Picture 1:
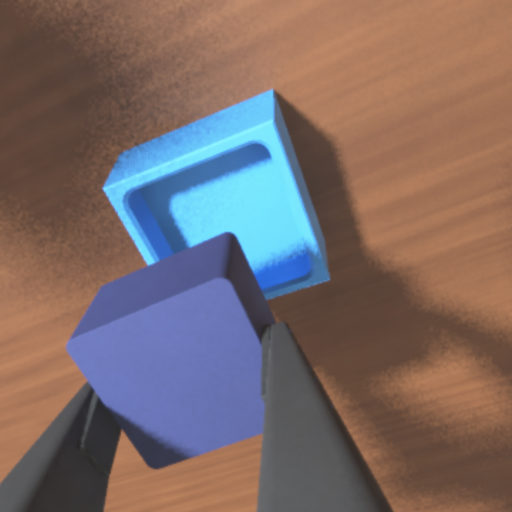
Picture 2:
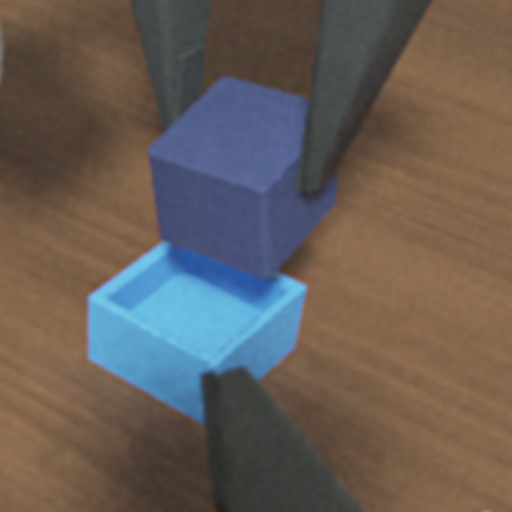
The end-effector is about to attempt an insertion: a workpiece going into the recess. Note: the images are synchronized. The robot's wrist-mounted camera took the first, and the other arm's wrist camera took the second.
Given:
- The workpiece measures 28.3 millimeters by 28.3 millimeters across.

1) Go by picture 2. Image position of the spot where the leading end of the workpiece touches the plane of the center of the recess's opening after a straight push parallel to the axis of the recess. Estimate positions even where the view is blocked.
(238, 290)
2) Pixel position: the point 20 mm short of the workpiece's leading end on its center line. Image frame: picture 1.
(186, 377)
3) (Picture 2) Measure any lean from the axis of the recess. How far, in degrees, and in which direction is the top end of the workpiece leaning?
9° to the left
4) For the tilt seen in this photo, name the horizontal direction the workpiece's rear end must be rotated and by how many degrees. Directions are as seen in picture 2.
Right, 9°
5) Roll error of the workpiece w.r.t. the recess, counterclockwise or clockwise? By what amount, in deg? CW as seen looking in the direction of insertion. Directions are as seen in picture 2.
counterclockwise, 2 degrees
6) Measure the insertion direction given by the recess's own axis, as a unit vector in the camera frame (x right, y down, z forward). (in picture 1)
[0.01, -0.69, 0.72]
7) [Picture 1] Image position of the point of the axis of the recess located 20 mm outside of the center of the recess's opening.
(216, 290)
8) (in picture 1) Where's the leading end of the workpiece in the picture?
(197, 324)
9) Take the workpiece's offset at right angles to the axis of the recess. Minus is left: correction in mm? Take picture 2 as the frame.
-9 mm
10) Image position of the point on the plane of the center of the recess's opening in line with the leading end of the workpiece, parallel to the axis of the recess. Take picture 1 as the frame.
(205, 272)
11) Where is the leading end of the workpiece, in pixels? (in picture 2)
(247, 219)
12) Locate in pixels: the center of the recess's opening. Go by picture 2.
(198, 291)
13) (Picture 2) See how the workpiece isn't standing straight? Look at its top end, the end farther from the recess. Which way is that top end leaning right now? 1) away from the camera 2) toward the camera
2
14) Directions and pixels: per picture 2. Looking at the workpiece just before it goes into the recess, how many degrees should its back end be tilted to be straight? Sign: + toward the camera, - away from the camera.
-6°
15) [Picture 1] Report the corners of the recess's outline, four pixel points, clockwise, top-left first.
(121, 196), (264, 140), (314, 274), (189, 315)
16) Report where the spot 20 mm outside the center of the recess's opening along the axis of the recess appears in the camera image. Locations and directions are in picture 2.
(205, 215)
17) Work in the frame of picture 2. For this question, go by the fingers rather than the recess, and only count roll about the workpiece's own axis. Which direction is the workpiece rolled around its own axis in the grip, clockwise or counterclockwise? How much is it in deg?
counterclockwise, 3 degrees
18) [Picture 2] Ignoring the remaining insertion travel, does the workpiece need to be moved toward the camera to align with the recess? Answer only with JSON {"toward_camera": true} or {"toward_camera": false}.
{"toward_camera": true}
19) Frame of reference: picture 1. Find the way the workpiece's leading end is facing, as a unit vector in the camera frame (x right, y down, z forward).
[0.00, -0.55, 0.84]
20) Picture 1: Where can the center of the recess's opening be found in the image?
(222, 237)
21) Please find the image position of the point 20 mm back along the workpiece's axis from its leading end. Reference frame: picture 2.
(243, 139)
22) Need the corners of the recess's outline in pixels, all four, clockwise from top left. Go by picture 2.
(105, 295), (185, 235), (289, 286), (211, 353)
